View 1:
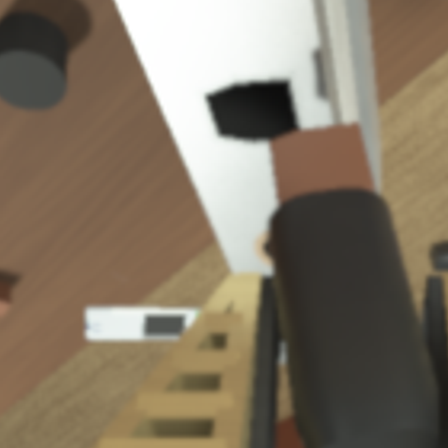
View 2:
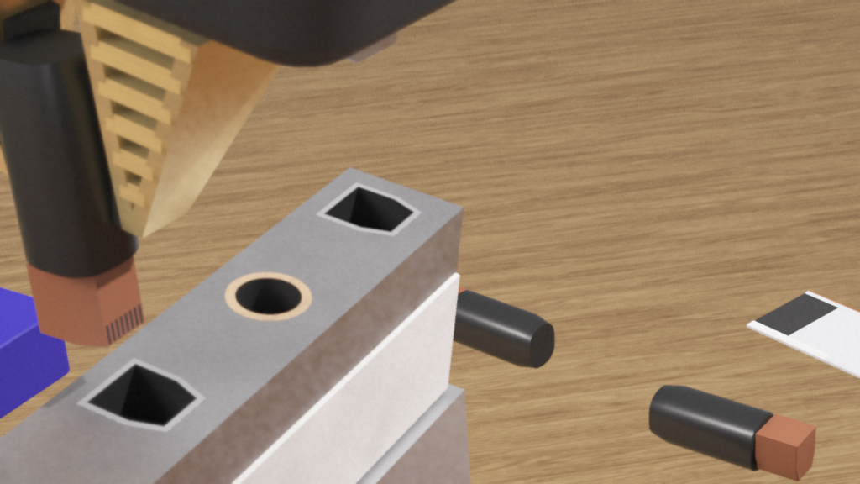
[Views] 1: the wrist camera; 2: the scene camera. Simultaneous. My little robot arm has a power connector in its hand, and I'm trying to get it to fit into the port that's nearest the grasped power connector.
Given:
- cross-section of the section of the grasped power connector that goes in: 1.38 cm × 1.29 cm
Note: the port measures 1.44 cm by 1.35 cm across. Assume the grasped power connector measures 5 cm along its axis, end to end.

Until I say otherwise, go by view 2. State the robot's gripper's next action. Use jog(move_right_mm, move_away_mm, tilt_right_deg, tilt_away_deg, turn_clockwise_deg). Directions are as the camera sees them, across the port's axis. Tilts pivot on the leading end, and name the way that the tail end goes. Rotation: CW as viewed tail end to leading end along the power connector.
jog(8.0, -6.7, 8, -5, -6)
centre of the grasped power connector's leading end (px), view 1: (315, 157)
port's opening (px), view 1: (253, 113)
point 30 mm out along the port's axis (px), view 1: (239, 263)
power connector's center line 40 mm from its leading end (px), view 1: (360, 380)
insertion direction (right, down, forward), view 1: [0.00, -0.86, 0.51]
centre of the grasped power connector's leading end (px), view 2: (96, 325)
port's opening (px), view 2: (145, 397)
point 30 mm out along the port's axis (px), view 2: (145, 247)
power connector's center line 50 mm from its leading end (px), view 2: (44, 49)
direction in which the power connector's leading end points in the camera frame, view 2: [0.08, 0.88, 0.47]
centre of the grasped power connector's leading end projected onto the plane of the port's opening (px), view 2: (97, 375)
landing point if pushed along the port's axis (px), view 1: (316, 110)
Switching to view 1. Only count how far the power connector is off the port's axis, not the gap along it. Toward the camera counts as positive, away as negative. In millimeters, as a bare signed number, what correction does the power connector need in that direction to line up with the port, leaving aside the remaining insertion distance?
-1.9
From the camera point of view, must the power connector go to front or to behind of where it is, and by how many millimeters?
To behind, 1.9 mm
